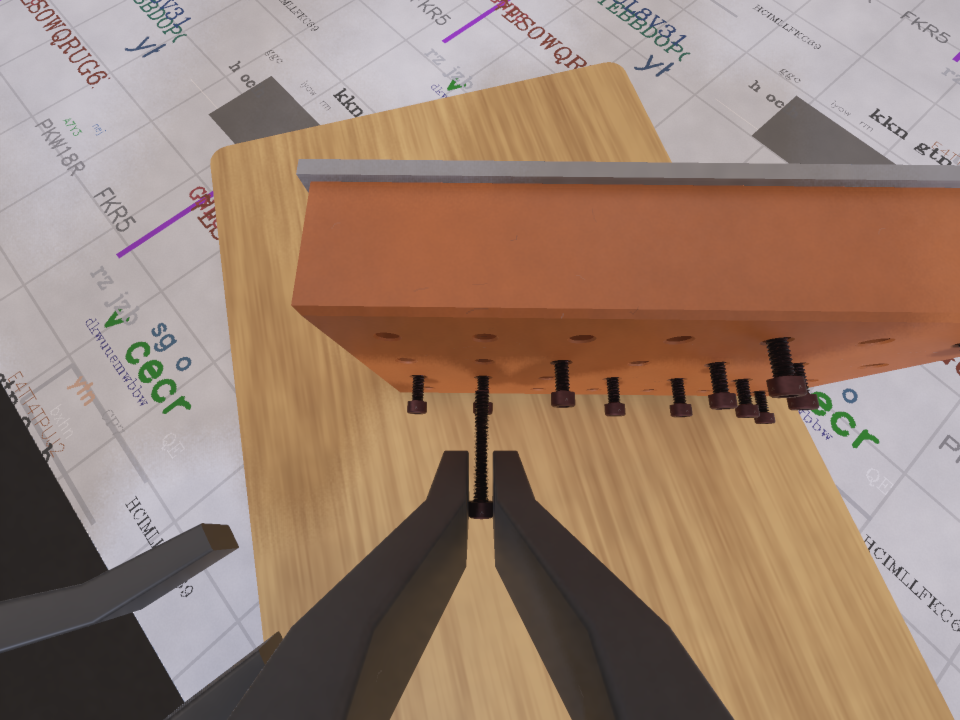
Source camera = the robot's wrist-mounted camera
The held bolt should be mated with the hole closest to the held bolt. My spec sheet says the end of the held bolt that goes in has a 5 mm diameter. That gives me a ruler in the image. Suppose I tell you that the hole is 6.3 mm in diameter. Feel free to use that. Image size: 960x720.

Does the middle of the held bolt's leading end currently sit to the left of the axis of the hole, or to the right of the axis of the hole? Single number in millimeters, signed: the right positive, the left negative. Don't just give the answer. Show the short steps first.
Tip at x=482, y=391, hole at x=483, y=361
Gap along the axis ≈ 9.9 mm
Pushed straight in, it lands at x=482, y=361
Its miss has a component of 1.4 px to the left
Scale that way ≈ 2.97 px/mm
Offset = 1.4 / 2.97 = 0.5 mm
Final answer: -0.5
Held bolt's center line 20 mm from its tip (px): x=481, y=454
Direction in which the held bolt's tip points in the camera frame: [0.01, -0.96, 0.27]
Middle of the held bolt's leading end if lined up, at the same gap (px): x=483, y=391
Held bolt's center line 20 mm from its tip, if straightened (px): x=481, y=454
